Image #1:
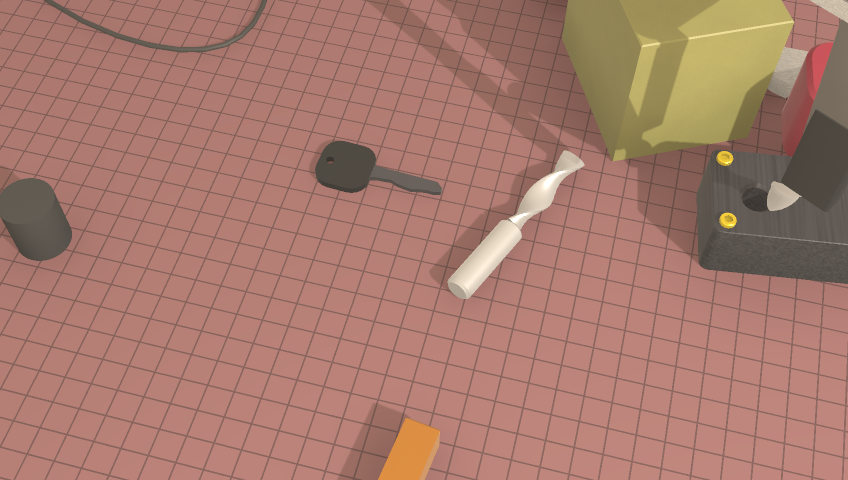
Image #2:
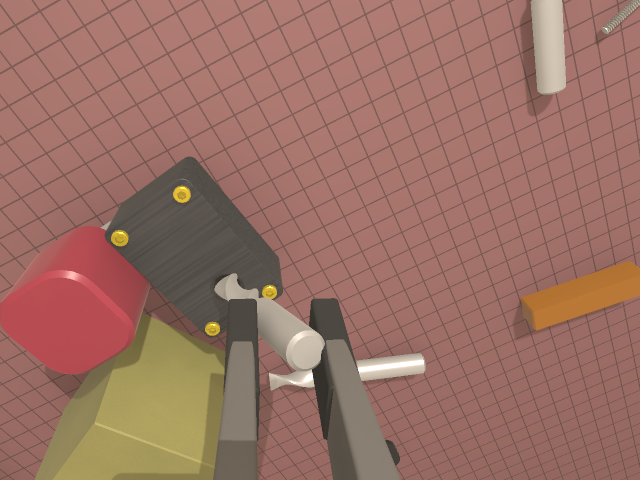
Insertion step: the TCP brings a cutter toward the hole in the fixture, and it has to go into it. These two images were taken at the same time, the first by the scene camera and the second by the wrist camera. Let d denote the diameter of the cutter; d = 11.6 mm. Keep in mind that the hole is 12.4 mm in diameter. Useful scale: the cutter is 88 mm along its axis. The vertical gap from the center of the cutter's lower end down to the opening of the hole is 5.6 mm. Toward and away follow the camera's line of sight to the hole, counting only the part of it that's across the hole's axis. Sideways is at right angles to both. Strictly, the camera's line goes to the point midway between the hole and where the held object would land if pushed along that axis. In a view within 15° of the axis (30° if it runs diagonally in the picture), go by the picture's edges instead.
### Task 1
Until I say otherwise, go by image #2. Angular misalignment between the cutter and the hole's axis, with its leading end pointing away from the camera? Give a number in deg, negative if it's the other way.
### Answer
20
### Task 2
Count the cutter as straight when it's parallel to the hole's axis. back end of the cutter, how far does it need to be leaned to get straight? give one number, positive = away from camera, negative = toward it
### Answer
+20°
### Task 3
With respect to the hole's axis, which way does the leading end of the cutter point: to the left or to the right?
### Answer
left
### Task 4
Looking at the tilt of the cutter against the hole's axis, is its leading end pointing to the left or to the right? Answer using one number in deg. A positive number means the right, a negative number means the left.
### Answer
-15
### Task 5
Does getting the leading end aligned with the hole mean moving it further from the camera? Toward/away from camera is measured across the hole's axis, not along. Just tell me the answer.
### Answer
yes
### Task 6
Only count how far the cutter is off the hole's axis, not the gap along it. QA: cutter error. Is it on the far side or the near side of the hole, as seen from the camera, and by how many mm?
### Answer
Near side, 6.0 mm
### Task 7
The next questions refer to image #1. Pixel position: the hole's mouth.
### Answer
(757, 197)
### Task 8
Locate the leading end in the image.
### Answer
(773, 197)
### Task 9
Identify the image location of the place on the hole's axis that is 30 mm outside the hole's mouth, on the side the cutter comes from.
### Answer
(778, 152)
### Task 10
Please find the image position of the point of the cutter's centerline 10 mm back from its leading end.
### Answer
(782, 192)
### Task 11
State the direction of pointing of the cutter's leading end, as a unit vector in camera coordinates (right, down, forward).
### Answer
[-0.04, 0.15, 0.99]
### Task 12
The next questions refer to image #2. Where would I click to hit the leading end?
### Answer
(226, 283)
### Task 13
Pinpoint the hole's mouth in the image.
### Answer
(227, 288)
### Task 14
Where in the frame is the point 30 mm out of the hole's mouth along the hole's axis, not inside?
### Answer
(224, 329)
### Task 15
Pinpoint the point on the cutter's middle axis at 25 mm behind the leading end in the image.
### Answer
(242, 297)
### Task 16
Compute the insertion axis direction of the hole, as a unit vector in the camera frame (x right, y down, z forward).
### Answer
[-0.13, -0.46, 0.88]
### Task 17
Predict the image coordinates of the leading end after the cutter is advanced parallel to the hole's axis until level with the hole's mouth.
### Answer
(226, 276)
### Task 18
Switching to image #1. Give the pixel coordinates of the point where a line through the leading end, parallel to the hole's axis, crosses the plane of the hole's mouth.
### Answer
(769, 205)
